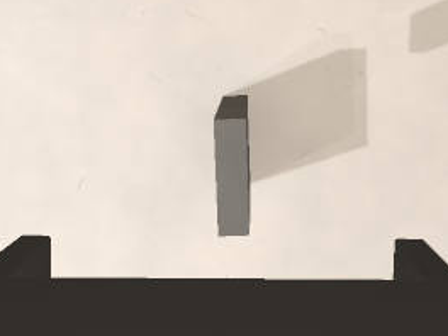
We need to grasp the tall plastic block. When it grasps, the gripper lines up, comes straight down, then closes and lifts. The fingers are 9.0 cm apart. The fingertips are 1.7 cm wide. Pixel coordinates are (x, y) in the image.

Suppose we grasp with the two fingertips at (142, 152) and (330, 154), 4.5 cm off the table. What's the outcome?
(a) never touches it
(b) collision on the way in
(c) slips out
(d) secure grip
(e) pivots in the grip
d
